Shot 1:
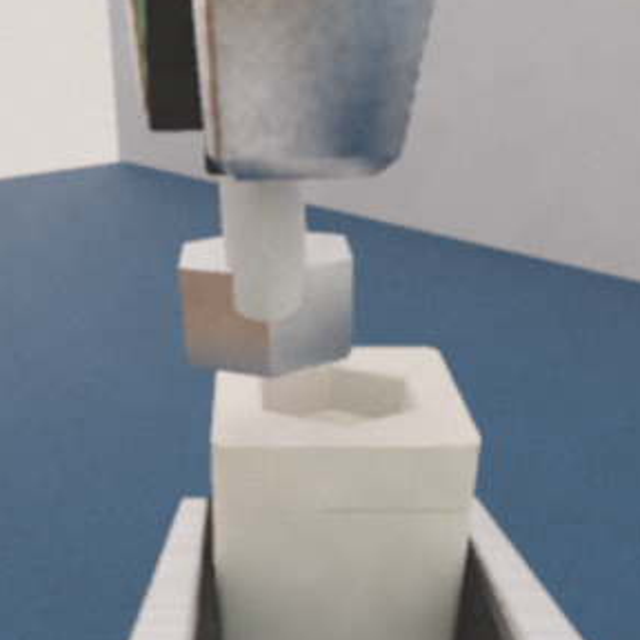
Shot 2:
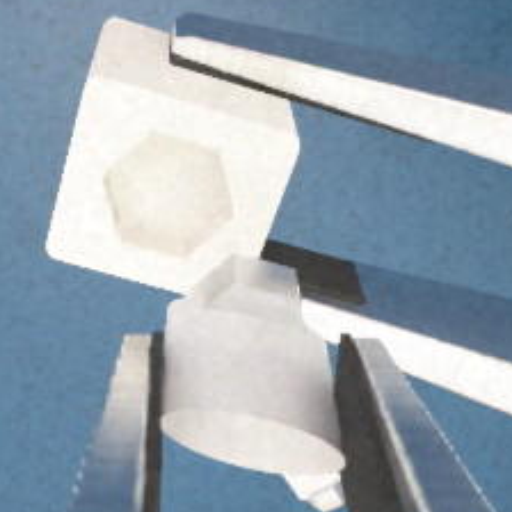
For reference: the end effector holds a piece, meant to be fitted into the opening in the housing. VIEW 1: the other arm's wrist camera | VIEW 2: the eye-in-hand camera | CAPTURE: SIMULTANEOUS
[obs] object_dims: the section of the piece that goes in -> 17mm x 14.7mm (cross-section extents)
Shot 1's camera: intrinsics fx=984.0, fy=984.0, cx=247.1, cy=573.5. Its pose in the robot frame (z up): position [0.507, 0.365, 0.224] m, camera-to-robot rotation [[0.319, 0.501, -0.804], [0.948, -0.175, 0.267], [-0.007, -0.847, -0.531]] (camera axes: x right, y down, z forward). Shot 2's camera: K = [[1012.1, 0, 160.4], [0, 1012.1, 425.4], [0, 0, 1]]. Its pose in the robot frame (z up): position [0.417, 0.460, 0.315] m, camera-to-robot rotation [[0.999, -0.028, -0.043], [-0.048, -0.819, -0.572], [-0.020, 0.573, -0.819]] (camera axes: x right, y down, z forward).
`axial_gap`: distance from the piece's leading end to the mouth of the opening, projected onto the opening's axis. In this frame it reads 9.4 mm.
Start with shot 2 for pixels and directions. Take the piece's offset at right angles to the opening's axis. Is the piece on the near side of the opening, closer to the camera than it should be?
No
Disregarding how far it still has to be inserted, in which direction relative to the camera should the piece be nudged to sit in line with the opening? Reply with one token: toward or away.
toward
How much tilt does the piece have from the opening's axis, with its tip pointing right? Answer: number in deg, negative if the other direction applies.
1
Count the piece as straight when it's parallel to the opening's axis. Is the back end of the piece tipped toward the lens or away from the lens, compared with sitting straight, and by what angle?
Away from the lens, 2°
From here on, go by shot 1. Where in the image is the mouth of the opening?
[336, 391]
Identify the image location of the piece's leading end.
[268, 348]
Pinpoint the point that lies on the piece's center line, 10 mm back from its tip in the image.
[264, 238]
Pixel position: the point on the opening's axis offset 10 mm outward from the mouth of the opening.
[340, 300]
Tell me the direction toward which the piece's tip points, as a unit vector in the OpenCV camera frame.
[0.05, 0.85, 0.52]
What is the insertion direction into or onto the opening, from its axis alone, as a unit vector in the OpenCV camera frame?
[0.01, 0.85, 0.52]
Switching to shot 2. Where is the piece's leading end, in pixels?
[246, 304]
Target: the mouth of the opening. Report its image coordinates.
[168, 198]
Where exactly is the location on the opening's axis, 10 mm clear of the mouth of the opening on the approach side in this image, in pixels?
[167, 228]
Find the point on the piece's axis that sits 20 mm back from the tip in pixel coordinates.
[250, 390]
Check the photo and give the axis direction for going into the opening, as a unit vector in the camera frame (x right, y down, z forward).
[0.03, -0.57, 0.82]
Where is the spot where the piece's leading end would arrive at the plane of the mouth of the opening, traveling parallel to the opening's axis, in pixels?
[243, 273]
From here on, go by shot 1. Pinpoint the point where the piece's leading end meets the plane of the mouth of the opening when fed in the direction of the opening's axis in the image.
[268, 441]
